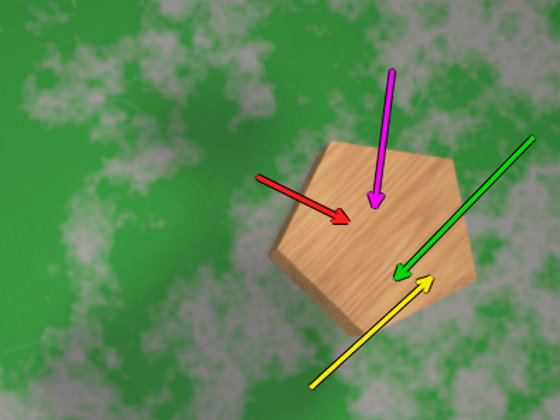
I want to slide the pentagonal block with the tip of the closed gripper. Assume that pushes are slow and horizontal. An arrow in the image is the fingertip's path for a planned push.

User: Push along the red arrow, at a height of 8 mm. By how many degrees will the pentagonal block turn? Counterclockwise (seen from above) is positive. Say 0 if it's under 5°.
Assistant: 0
